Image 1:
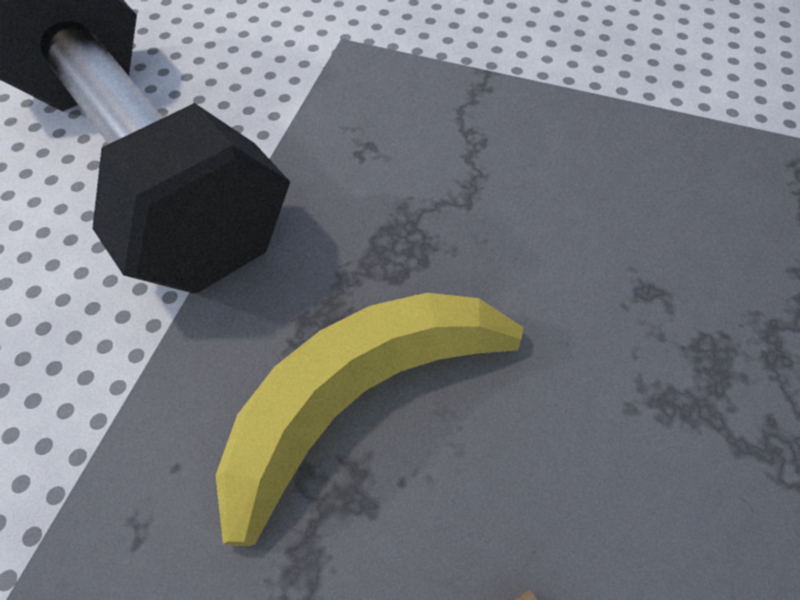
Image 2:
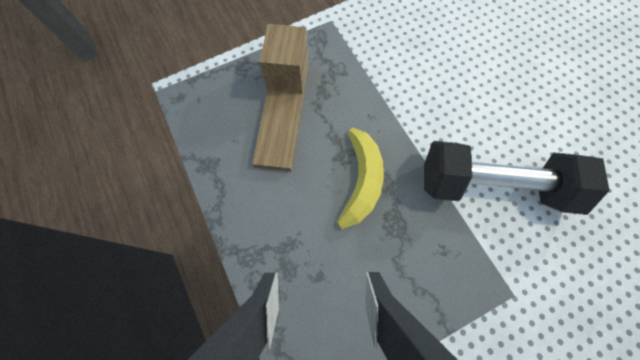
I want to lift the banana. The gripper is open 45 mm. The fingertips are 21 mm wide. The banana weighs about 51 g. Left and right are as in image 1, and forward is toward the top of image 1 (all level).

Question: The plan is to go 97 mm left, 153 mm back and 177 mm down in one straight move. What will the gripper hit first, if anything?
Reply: The stepped block
